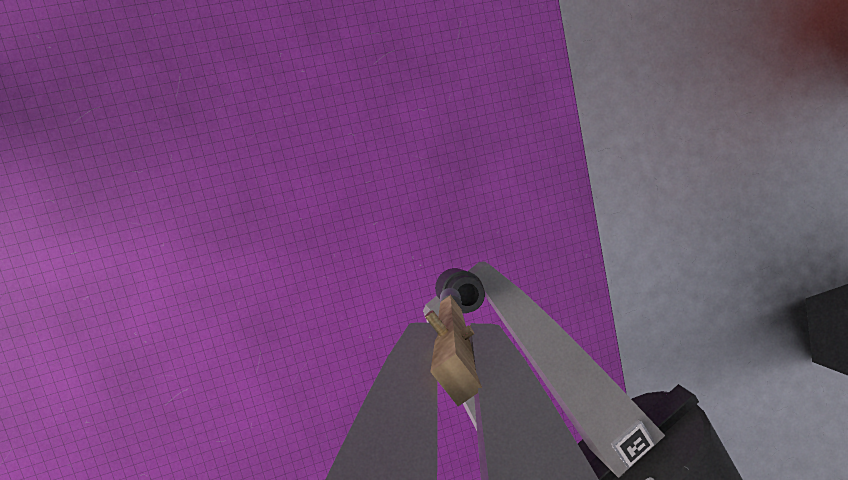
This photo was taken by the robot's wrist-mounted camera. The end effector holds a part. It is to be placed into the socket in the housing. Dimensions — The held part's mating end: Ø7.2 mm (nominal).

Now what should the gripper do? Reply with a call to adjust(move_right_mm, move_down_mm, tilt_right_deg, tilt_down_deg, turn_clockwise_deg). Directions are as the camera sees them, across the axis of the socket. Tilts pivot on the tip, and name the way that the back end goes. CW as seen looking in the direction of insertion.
adjust(8.0, 0.1, 10, -9, 0)
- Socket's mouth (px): (467, 294)
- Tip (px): (450, 297)
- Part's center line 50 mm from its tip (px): (454, 353)
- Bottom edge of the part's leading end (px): (450, 307)
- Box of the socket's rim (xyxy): [456, 283, 478, 306]
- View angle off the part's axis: 17°
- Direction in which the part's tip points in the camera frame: [0.02, -0.16, 0.99]

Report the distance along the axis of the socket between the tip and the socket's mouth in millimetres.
Can't tell exactly when looking along the axis: probably 0 to 12 mm. A side view would settle it.
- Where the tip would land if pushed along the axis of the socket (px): (445, 294)
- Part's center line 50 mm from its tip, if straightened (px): (487, 322)
